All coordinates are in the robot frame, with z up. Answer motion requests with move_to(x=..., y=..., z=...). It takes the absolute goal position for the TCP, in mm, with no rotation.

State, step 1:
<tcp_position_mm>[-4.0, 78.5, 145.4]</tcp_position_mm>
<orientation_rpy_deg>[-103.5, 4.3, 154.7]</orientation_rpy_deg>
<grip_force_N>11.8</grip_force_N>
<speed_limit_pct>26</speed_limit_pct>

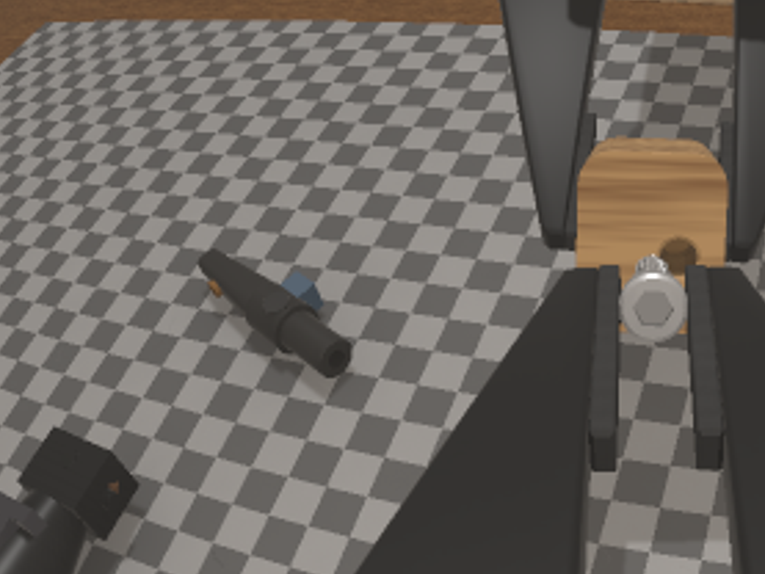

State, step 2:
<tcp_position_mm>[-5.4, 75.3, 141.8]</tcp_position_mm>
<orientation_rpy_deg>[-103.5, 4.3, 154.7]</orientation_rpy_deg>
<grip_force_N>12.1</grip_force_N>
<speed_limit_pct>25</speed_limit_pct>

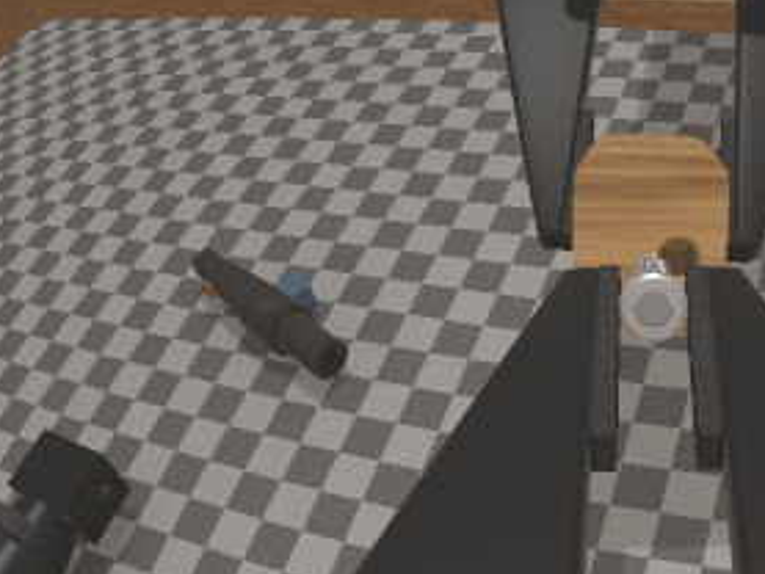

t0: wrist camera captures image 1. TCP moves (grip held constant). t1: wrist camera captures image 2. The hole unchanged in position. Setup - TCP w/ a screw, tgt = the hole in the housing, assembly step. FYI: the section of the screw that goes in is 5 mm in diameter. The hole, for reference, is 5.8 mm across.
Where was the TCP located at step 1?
[-4.0, 78.5, 145.4]
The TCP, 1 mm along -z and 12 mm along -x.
move_to(x=-17.4, y=75.3, z=140.8)
